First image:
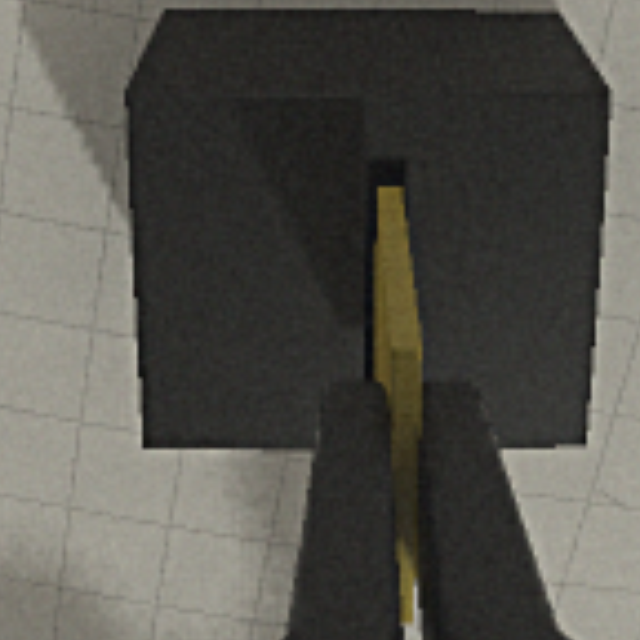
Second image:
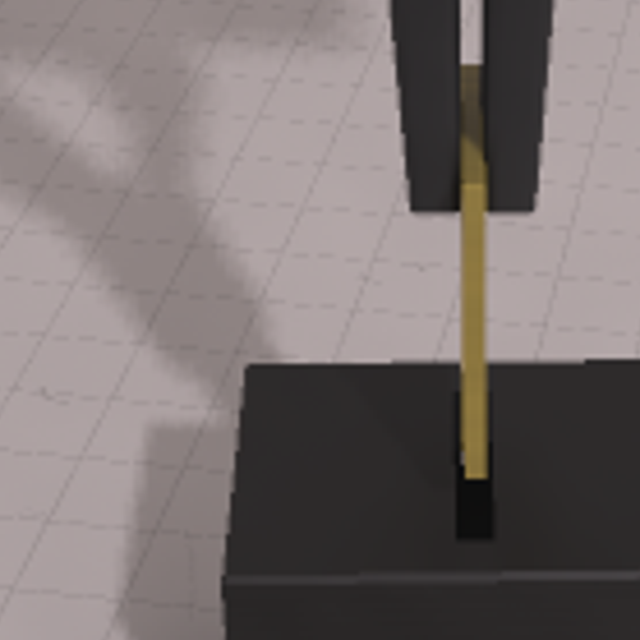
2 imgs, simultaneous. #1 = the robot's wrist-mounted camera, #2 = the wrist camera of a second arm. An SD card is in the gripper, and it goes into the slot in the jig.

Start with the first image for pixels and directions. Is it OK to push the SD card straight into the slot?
Yes. It's lined up and straight, so guide it straight in.
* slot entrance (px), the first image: [384, 286]
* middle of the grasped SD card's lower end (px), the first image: [387, 308]
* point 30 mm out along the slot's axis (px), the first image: [398, 442]
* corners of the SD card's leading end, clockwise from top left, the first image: [377, 185], [400, 185], [396, 423], [374, 423]
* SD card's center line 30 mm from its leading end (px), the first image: [401, 479]
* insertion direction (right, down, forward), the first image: [-0.01, -0.28, 0.96]
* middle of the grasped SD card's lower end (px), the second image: [473, 408]
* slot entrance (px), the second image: [473, 462]
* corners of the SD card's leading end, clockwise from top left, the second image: [460, 343], [481, 343], [486, 479], [464, 479]
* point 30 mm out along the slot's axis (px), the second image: [472, 203]
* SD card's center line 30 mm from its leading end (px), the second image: [471, 141]
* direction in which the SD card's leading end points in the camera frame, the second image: [-0.02, 0.81, 0.58]
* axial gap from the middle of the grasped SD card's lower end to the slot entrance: 6 mm
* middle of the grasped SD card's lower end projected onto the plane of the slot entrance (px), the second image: [473, 459]
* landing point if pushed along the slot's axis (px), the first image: [384, 281]
